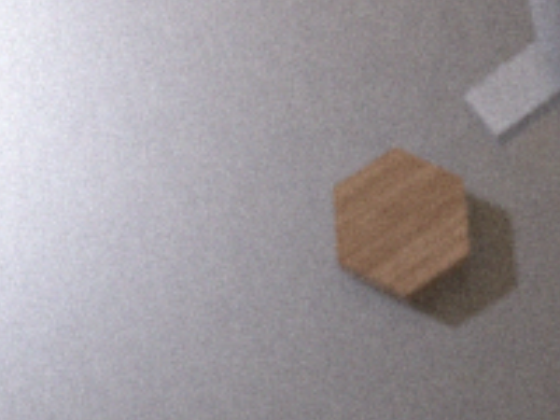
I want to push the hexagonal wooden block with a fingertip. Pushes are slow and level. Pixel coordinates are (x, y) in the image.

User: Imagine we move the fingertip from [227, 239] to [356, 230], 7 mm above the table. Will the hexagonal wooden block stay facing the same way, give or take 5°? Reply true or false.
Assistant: true
